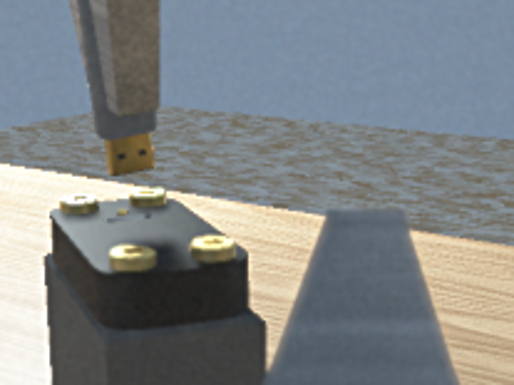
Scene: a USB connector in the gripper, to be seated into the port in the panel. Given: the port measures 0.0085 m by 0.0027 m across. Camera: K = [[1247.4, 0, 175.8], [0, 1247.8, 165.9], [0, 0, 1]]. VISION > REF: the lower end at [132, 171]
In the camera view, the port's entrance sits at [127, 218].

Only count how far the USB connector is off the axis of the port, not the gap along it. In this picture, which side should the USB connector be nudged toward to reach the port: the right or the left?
It should be nudged toward the left.
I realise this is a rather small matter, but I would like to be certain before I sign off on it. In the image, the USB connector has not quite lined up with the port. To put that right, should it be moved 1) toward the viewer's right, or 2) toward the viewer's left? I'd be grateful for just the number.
2
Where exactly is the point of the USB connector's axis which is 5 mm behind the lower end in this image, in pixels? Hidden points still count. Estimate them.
[128, 143]
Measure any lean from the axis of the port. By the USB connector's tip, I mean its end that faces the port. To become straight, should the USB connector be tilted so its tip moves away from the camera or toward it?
It should be tilted so its tip moves toward the camera.
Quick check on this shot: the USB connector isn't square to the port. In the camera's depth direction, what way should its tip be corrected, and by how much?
Toward the camera, 6°
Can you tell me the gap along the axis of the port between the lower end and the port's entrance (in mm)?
8
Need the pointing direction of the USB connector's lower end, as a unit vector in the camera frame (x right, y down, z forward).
[0.12, 0.95, 0.29]
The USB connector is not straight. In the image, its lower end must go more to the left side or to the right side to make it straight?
left
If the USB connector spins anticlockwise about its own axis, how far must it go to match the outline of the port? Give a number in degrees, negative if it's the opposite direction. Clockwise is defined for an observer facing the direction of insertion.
-1
